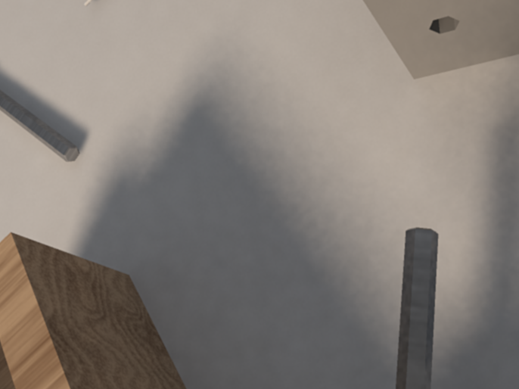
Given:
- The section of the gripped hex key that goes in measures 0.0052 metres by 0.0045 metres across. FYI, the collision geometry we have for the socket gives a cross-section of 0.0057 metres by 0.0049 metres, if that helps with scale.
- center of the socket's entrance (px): [444, 25]
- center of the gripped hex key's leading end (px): [422, 230]
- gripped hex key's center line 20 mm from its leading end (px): [414, 356]
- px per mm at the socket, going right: 5.6
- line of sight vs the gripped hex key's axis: 77°
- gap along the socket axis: 40.8 mm
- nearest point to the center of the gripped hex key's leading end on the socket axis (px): [467, 232]
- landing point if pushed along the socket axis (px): [405, 22]
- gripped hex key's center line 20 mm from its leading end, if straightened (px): [432, 356]
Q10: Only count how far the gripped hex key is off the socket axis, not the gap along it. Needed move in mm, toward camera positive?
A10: -2.6 mm
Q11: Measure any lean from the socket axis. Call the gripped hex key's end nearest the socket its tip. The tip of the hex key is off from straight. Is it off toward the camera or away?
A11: toward
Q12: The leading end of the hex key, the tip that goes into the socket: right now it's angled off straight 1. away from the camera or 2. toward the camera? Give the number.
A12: 2
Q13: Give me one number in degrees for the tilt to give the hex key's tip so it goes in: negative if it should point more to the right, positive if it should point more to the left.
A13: +8°
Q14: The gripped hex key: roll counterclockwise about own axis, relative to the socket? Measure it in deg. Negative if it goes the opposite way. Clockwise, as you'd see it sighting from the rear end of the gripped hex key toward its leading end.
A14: -23
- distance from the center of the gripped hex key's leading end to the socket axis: 7.5 mm
